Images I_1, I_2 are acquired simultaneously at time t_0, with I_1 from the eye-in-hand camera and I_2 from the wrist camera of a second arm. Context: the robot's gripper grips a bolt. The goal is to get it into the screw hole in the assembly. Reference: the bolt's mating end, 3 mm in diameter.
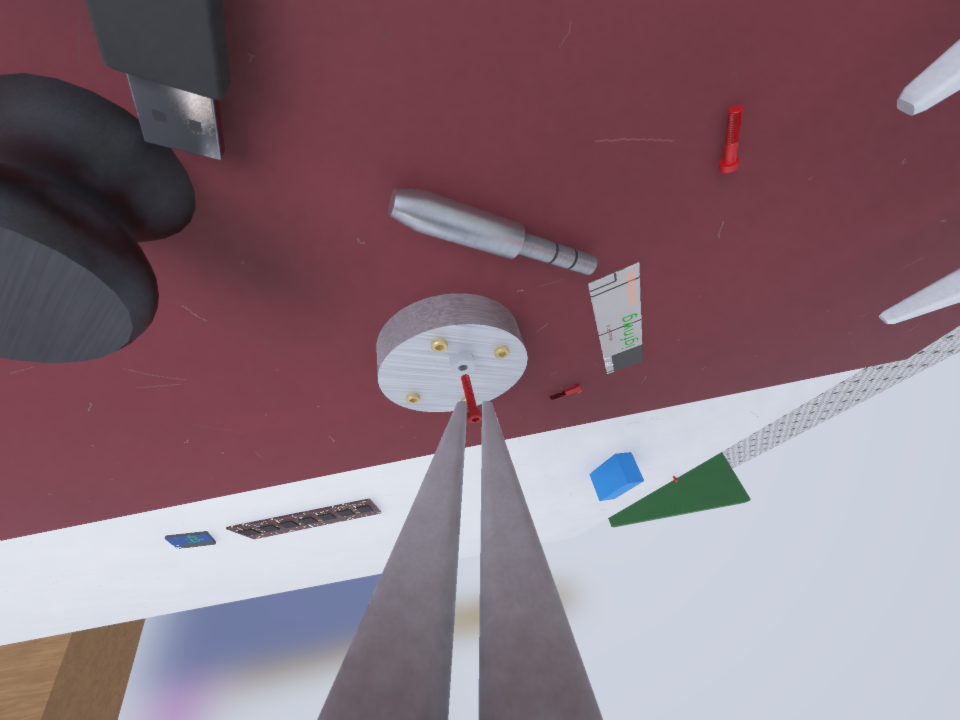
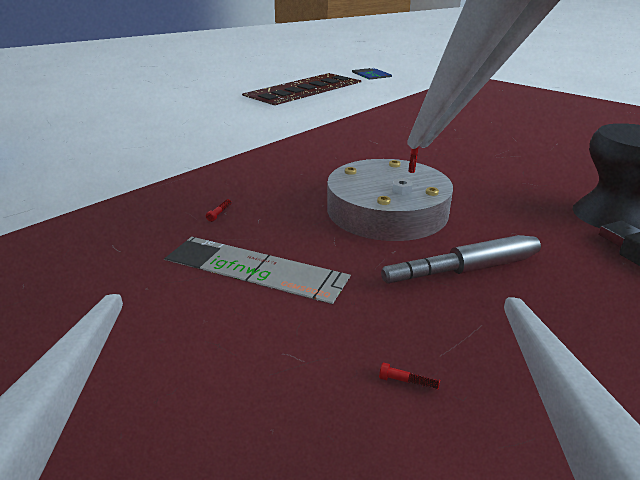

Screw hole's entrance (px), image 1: [463, 367]
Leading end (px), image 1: [464, 376]
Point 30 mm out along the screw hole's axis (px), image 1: [479, 447]
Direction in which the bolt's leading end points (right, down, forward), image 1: [-0.22, -0.76, 0.61]
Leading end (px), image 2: [411, 171]
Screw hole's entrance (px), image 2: [402, 182]
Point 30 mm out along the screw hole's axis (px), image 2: [409, 114]
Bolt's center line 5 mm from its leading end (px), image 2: [413, 160]
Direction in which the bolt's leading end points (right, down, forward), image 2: [-0.02, 0.83, 0.56]
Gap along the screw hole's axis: 6 mm
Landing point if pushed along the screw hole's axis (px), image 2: [410, 184]
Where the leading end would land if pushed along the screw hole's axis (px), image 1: [461, 361]
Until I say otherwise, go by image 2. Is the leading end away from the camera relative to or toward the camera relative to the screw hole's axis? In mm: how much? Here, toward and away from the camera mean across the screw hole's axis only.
Toward, 2 mm
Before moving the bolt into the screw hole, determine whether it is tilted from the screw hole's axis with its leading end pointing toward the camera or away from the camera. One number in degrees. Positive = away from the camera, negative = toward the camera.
3
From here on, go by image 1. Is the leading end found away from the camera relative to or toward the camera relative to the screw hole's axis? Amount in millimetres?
Toward, 4 mm
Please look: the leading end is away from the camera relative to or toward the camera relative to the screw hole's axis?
Toward
